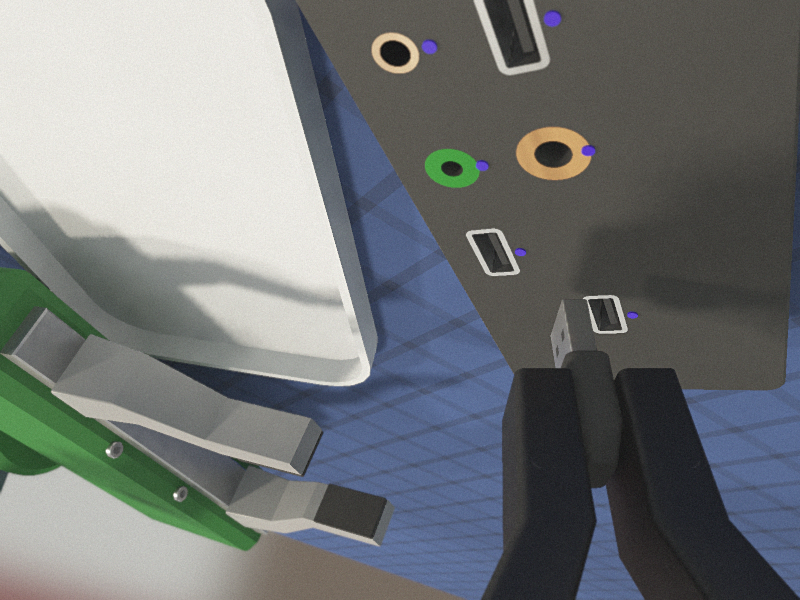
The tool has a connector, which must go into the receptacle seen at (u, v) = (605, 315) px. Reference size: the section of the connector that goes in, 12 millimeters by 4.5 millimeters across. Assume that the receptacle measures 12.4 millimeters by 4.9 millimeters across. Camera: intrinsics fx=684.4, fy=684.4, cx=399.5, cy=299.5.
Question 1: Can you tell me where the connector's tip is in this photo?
(567, 317)

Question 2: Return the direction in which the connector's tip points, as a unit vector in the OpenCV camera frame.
[0.00, -0.80, 0.59]

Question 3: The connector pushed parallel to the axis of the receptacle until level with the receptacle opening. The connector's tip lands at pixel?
(571, 278)

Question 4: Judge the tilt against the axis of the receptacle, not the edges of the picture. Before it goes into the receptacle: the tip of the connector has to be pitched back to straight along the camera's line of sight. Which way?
Toward the lens

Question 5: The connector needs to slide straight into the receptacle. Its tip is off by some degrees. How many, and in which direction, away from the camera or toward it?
3 degrees, away from the camera.

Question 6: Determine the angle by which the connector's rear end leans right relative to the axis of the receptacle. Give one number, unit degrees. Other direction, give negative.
13

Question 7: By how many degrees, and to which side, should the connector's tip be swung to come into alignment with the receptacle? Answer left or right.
13 degrees, right

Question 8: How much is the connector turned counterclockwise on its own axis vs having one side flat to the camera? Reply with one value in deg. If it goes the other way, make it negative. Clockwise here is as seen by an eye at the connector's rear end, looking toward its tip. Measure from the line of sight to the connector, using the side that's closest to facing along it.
-17

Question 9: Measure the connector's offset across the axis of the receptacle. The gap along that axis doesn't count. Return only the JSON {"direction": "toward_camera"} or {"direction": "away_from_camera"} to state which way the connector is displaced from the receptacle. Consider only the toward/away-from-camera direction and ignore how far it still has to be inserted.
{"direction": "toward_camera"}

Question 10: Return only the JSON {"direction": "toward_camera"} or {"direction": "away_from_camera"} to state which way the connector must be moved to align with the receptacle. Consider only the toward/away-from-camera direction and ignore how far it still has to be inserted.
{"direction": "away_from_camera"}

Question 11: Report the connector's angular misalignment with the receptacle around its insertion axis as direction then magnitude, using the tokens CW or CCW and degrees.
CW 23
